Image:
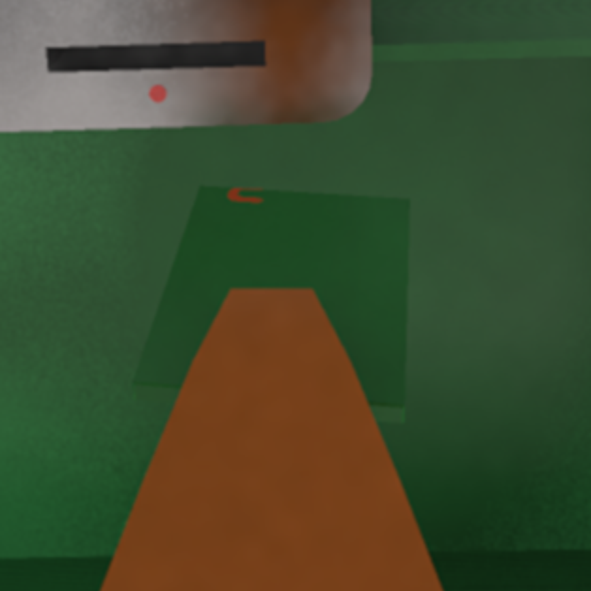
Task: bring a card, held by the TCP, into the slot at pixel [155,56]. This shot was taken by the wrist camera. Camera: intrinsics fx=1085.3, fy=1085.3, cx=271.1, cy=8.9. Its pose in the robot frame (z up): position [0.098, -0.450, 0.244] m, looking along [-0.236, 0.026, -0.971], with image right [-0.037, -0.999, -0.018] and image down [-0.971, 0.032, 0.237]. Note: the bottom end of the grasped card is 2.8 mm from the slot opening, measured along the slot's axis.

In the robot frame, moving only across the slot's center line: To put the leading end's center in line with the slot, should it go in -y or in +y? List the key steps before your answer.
Move right ≈ -19.2 mm, along [-0.19, -0.98, 0.00]
Move away from the camera ≈ -13.1 mm, along [-0.98, 0.19, 0.00]
y: -19.2 × -0.98 + -13.1 × 0.19 = 16.3 mm
Answer: +y
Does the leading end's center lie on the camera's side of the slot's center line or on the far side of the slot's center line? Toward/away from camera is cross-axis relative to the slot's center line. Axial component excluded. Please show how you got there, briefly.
Leading end at (303, 198), slot at (155, 56)
Gap along the axis ≈ 2.8 mm
Pushed straight in, it lands at (303, 189)
Its miss has a component of 107.6 px away from the camera
Scale that way ≈ 8.21 px/mm
Offset = 107.6 / 8.21 = 13.1 mm
Answer: Far side
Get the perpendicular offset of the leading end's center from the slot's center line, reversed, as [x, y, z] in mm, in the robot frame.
[16.6, 16.3, 0.0]
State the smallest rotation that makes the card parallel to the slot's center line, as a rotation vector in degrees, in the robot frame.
[7, 10, 0]
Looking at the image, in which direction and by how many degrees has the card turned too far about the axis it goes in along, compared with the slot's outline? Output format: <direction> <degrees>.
clockwise 2
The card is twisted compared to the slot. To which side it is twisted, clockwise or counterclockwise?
Clockwise
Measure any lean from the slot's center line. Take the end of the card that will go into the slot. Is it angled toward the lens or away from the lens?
Toward the lens
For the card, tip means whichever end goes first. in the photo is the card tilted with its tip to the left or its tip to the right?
right
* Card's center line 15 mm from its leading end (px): (288, 281)
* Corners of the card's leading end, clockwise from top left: (200, 184), (410, 197), (409, 213), (201, 199)
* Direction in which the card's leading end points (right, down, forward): [0.13, -0.40, 0.91]
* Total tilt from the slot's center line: 12°
